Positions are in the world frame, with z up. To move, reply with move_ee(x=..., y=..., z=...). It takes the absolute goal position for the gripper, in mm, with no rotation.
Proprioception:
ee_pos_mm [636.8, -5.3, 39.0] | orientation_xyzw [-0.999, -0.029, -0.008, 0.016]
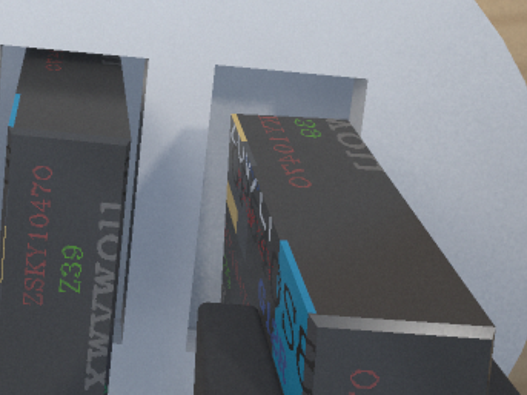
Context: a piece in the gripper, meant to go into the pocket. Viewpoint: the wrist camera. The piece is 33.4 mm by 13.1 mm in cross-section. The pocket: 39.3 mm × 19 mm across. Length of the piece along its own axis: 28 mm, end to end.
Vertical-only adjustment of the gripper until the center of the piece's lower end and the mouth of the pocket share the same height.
move_ee(x=636.8, y=-5.3, z=32.8)
